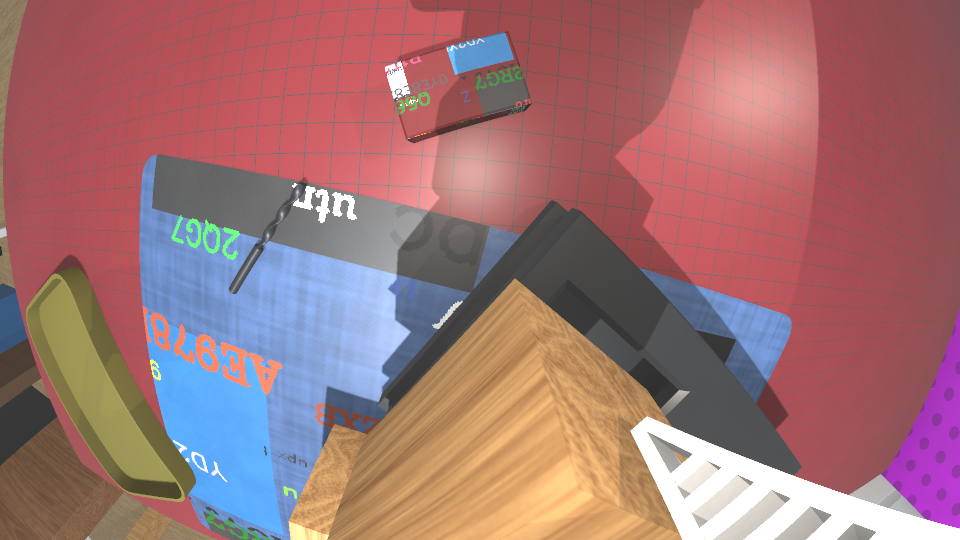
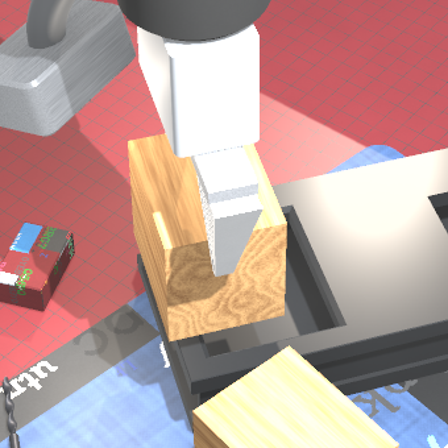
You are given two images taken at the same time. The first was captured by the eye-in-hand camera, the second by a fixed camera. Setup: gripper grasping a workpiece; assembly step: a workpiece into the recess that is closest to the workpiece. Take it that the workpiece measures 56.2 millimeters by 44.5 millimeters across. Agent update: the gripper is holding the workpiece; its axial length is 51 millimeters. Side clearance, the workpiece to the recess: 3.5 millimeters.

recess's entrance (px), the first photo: (550, 428)
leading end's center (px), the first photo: (503, 421)
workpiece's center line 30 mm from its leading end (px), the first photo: (513, 525)
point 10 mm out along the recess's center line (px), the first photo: (557, 453)
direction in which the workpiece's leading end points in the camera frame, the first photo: [-0.01, -0.28, 0.96]
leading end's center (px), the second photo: (207, 273)
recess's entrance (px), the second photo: (251, 277)
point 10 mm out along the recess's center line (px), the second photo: (251, 260)
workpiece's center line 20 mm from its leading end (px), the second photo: (206, 238)
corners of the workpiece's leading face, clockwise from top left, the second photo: (134, 233), (242, 210), (284, 315), (169, 341)
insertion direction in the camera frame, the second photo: [0.00, 0.75, 0.66]
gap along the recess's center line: 9.2 mm
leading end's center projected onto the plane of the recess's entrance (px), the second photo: (207, 289)
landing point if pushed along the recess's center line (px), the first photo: (500, 399)

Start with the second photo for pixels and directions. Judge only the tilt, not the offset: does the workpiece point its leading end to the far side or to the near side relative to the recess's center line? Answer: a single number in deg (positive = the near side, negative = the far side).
-1

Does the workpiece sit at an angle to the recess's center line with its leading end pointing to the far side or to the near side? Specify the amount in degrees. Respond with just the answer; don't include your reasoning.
far side, 1°

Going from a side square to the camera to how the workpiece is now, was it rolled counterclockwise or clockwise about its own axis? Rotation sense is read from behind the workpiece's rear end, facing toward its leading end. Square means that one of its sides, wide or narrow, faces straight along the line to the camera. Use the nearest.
counterclockwise

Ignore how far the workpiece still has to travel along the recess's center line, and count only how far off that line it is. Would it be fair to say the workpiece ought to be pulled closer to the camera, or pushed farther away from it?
pushed

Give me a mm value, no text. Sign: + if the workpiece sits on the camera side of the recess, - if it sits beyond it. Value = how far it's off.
5.5

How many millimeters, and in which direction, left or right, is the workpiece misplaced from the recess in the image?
17.1 mm, left

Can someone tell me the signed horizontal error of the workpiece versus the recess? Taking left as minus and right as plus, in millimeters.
-17.1 mm

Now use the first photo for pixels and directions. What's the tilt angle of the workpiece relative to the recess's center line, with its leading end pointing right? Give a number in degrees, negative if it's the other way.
1
